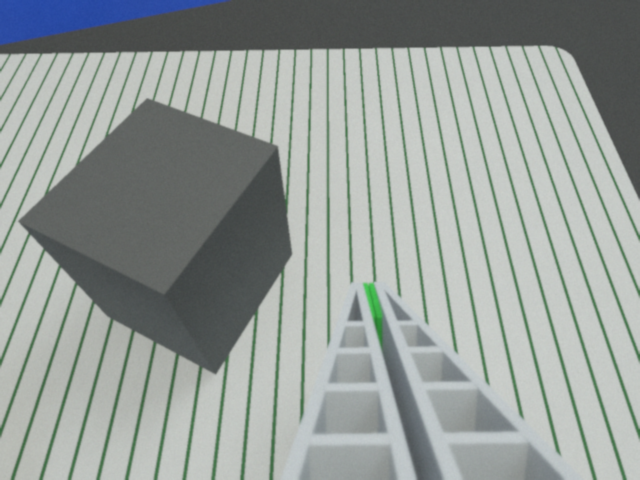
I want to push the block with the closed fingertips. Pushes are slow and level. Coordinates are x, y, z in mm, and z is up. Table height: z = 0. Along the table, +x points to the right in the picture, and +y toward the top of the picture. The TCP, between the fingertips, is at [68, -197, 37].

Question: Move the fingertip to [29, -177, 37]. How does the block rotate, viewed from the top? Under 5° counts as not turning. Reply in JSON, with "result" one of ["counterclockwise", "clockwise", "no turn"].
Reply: {"result": "no turn"}

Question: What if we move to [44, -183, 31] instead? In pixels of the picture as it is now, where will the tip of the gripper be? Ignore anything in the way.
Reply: [278, 272]

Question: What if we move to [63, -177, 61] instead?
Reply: [347, 187]

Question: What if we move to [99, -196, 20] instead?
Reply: [473, 330]

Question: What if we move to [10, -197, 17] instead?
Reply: [164, 341]

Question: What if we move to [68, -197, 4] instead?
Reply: [361, 355]

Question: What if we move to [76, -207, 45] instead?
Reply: [410, 334]

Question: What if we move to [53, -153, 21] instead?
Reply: [312, 210]
